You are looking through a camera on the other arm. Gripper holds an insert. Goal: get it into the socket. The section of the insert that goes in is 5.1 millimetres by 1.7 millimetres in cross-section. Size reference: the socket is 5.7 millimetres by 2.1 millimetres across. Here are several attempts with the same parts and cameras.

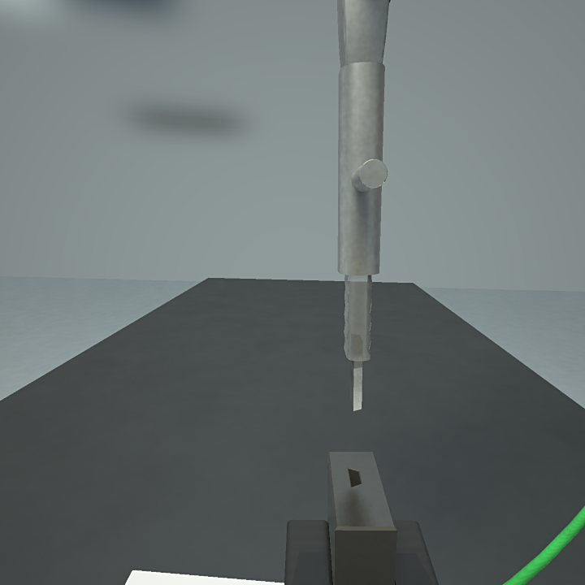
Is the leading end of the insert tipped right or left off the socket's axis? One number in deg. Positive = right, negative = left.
0
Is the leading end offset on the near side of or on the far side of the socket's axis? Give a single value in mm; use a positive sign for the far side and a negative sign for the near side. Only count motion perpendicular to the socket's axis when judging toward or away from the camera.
0.0
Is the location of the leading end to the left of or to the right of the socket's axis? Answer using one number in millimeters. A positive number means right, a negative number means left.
0.0
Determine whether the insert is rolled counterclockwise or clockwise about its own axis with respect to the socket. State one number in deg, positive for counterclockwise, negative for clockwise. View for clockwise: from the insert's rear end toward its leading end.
0

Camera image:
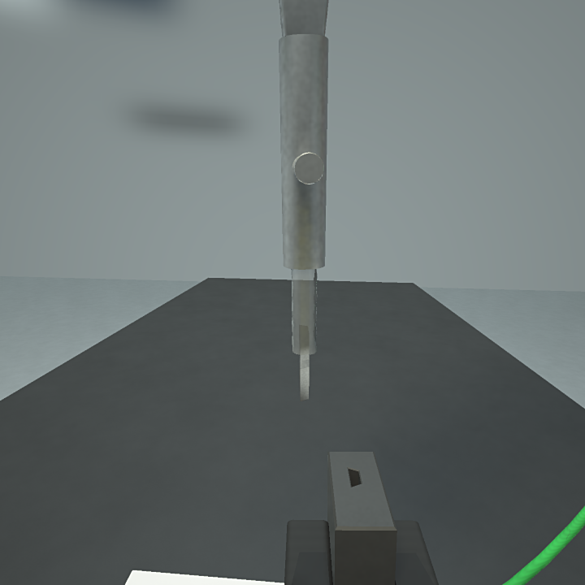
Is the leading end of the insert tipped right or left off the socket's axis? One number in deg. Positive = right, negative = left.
-1
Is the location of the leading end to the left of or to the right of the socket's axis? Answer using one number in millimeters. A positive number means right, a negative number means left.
-10.3
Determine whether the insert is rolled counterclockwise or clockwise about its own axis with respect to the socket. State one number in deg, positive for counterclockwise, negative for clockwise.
3

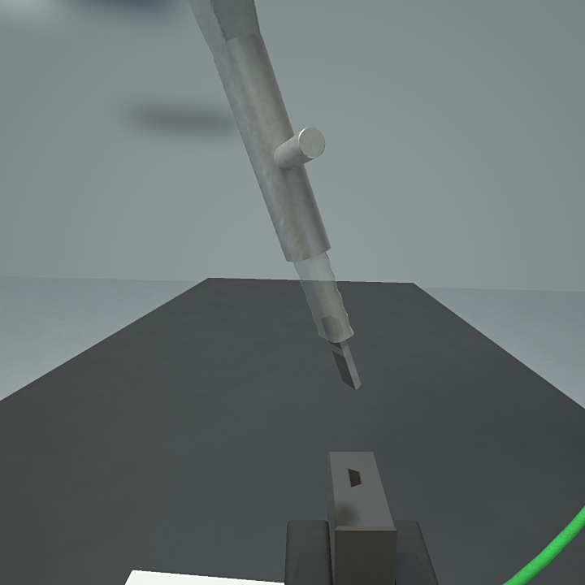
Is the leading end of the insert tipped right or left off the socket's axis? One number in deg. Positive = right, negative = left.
17
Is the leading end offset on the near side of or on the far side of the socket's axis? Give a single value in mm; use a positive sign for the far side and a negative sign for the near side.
-1.5
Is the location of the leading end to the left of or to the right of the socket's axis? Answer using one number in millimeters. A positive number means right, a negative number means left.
-0.7
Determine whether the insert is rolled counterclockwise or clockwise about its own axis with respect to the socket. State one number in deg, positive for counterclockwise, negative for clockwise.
24

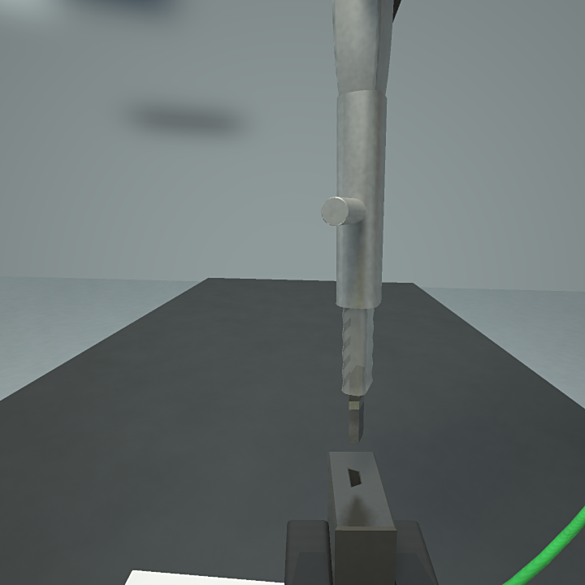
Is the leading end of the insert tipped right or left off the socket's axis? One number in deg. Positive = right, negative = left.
0
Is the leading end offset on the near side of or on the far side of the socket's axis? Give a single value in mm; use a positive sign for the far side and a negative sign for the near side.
-3.6
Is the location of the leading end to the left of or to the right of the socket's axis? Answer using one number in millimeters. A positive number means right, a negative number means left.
0.2
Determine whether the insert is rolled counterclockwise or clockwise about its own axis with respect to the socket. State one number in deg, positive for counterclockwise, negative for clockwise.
-23

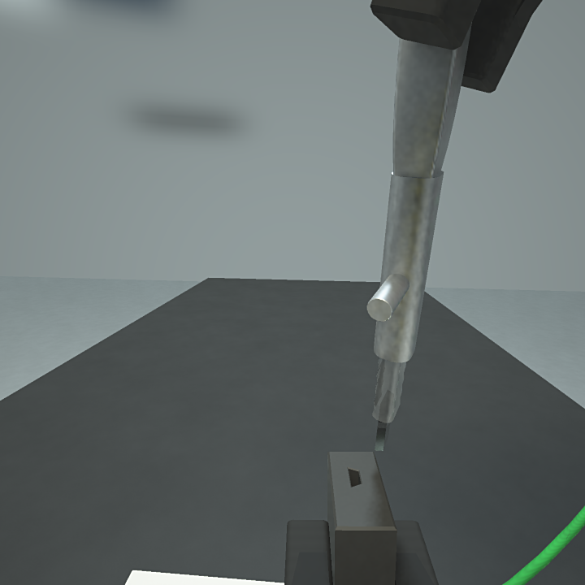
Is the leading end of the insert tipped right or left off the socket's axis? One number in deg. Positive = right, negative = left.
-3
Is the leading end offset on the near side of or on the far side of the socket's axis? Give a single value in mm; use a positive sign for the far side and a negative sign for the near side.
10.2
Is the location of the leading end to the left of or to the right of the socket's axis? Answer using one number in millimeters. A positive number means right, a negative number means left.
5.6
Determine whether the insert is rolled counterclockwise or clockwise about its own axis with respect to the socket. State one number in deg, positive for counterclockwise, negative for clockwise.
-28

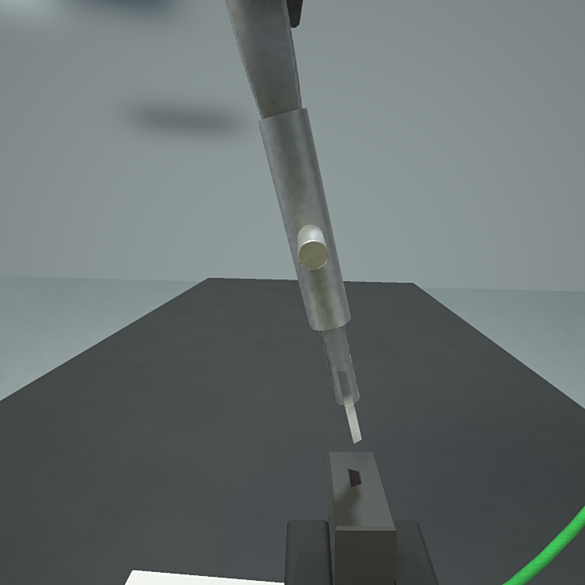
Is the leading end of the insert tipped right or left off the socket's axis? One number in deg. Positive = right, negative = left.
11
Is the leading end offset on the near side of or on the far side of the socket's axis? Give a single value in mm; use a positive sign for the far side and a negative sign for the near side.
0.0
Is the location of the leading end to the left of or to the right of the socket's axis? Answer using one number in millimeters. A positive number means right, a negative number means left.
0.2
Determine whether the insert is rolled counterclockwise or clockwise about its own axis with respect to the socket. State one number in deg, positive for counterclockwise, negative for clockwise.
0

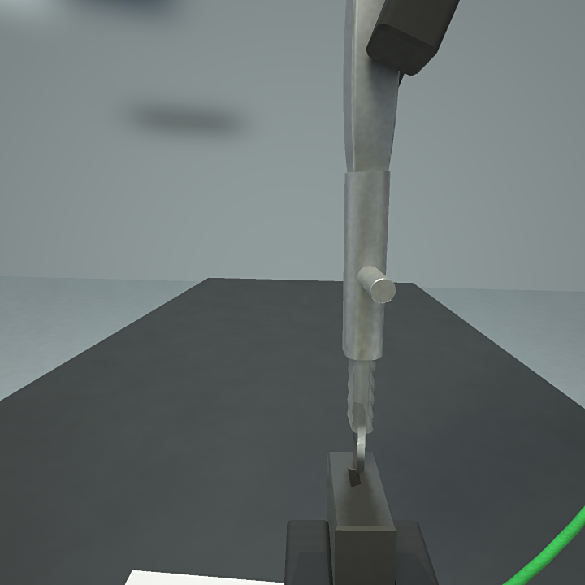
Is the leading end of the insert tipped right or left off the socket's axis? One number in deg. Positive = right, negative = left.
-1
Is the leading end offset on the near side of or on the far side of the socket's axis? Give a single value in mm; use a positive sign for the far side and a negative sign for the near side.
3.3
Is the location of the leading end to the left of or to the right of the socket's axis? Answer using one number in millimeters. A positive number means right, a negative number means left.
0.7
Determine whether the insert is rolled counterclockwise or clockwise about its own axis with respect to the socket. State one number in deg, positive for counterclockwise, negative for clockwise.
3

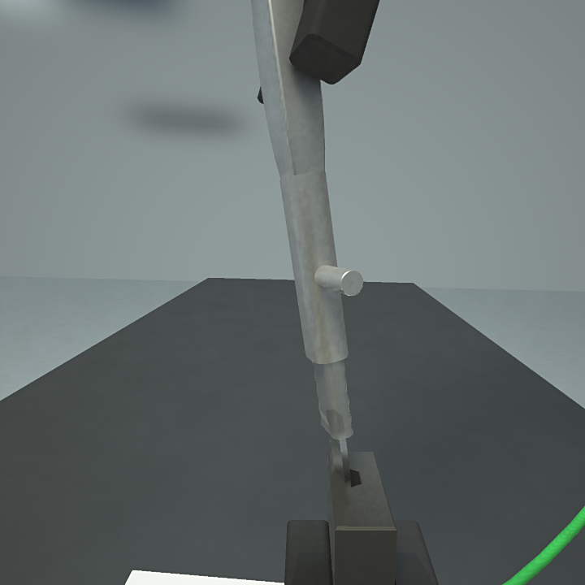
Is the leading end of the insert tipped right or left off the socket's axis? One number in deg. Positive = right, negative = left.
7
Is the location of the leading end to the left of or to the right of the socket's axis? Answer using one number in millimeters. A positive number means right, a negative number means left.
-2.4
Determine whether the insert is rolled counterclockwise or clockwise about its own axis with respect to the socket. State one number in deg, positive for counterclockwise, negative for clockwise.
22
